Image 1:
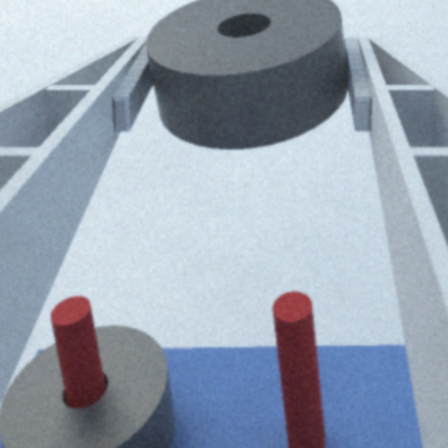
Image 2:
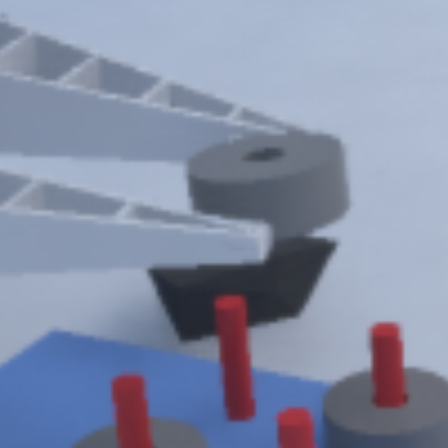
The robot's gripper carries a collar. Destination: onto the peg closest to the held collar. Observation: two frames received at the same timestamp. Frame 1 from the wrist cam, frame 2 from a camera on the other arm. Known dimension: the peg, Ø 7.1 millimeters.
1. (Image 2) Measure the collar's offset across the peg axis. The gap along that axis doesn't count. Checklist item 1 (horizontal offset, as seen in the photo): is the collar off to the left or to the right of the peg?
Left
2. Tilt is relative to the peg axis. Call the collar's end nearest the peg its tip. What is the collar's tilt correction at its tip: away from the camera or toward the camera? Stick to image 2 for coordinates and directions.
The tip needs 3.3° away from the camera.
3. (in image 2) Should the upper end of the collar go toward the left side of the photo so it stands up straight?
No
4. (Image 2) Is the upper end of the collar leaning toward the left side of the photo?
Yes
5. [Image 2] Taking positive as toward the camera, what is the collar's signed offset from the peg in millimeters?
-3 mm
